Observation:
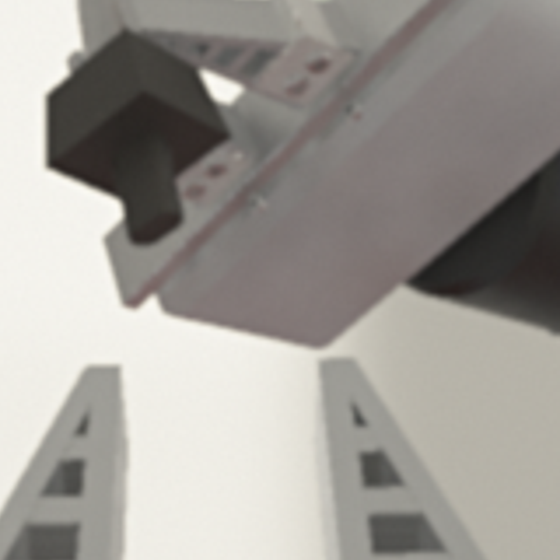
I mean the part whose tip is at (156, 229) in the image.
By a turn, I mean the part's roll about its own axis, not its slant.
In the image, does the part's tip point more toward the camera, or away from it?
Toward
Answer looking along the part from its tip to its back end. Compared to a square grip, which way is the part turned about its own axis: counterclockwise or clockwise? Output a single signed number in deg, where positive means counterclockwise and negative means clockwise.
-7
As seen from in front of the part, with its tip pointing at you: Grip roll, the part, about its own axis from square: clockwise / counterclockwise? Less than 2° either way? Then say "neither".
Clockwise
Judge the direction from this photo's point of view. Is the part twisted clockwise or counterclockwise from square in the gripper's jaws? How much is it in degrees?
7° clockwise
